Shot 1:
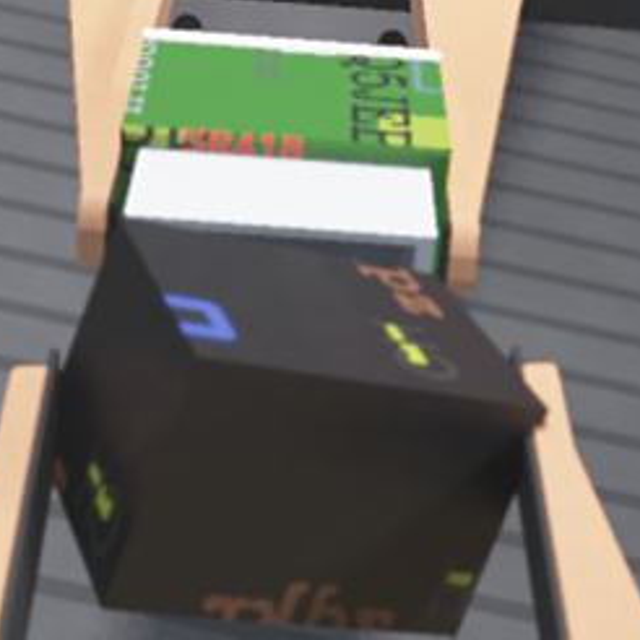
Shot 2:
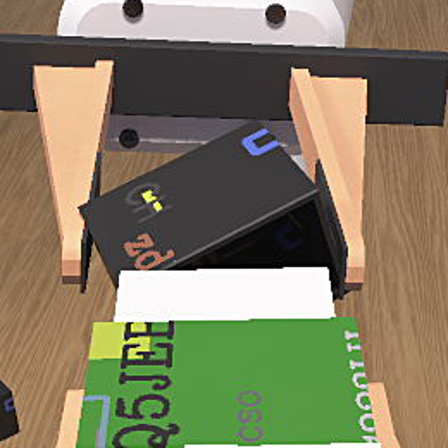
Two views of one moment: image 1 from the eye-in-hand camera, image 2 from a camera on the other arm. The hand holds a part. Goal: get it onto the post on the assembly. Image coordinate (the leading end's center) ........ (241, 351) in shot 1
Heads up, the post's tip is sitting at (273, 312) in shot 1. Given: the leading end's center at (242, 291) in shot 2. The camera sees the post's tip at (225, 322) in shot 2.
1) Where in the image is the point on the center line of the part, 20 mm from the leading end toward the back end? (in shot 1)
(316, 474)
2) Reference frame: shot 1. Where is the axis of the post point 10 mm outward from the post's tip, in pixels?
(270, 369)
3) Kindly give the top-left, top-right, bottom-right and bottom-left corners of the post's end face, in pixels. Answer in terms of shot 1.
(125, 213), (435, 236), (416, 407), (115, 386)
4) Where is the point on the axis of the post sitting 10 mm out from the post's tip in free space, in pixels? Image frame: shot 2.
(224, 283)
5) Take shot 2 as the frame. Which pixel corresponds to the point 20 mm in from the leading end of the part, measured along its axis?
(197, 225)
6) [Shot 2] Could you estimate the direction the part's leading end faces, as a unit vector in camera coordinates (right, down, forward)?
[0.39, 0.41, -0.83]
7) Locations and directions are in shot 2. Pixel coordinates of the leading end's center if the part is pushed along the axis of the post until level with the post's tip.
(243, 321)
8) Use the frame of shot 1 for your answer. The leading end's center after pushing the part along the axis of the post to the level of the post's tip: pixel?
(245, 309)
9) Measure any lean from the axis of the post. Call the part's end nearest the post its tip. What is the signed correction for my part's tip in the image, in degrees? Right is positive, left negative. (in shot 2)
-21°
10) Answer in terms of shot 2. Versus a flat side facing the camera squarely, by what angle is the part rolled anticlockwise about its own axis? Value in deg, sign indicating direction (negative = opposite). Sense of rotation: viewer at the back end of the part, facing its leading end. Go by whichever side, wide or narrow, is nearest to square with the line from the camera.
10
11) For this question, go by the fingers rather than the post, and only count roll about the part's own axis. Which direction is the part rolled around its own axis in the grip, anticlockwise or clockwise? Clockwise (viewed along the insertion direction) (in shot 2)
clockwise
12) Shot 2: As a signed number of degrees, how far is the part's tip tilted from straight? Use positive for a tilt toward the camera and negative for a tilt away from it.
-2°
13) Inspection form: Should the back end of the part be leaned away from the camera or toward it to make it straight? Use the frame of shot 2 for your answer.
The back end should be leaned 2° away from the camera.
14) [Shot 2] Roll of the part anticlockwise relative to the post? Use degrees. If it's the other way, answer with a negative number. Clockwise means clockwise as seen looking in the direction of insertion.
-17
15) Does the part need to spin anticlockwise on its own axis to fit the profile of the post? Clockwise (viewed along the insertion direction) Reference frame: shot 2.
yes
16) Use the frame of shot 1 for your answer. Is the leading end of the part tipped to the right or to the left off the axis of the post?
left
